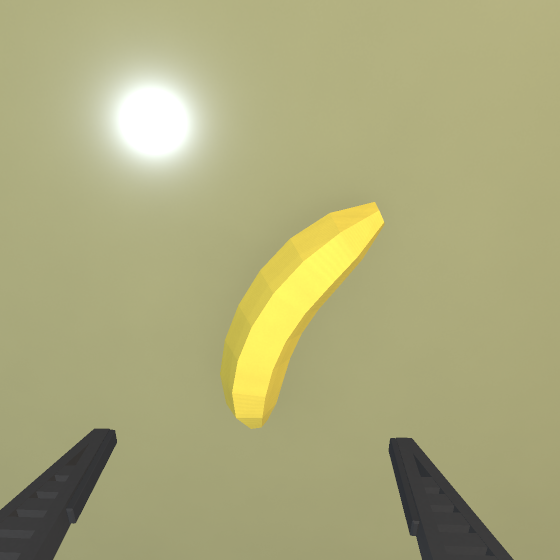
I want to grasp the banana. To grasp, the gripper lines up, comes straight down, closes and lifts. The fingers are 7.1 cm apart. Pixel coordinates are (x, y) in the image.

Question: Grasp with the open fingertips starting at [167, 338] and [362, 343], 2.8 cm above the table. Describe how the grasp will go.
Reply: The fingers miss it, and close on air.
